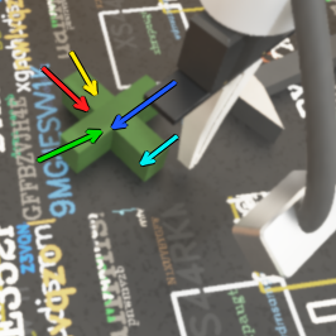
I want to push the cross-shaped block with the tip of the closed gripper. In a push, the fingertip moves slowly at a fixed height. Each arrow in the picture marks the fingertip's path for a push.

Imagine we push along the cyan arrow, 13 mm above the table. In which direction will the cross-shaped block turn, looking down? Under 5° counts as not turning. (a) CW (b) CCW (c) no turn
a

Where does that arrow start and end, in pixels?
From (176, 136) to (142, 163)
